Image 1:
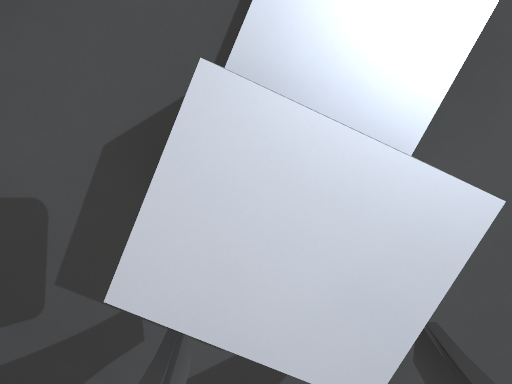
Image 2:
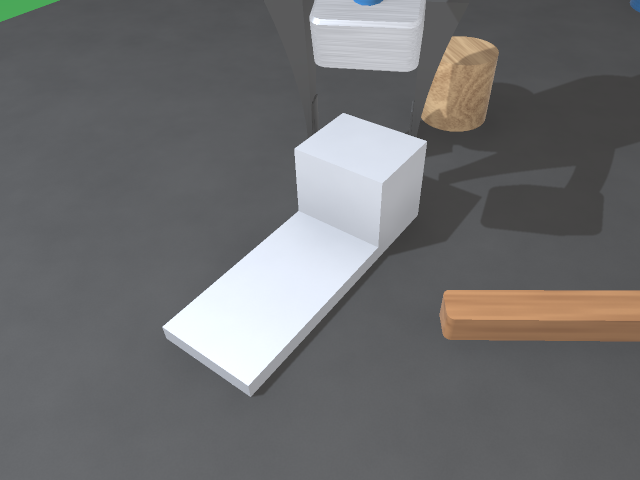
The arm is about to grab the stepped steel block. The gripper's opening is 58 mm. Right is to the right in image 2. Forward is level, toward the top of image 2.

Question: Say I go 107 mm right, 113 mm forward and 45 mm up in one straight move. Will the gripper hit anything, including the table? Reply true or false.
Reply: false
